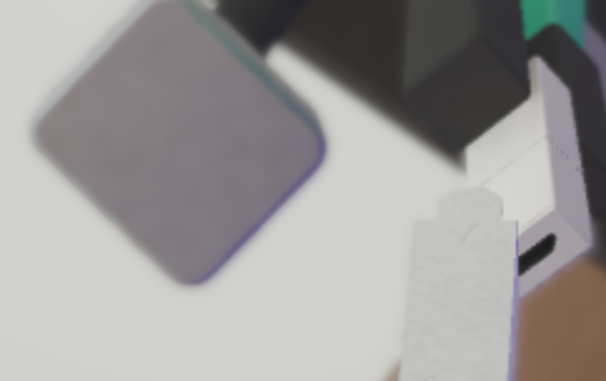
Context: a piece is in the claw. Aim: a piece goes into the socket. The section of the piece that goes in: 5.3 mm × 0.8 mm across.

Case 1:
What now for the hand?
Swing the piece's back end 2° right, pivoting on its leading end. Turn it 39° counterclockwise, as seen from its back end. Shift the piece 4.7 mm right and 9.4 mm to the far side. Then push it straight in.
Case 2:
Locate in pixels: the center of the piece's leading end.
(471, 188)
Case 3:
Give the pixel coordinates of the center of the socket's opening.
(530, 258)
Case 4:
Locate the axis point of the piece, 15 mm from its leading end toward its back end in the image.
(465, 272)
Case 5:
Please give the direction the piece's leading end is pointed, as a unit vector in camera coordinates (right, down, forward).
[0.16, -0.27, 0.95]
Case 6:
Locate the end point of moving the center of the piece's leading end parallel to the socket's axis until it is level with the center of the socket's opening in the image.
(471, 161)
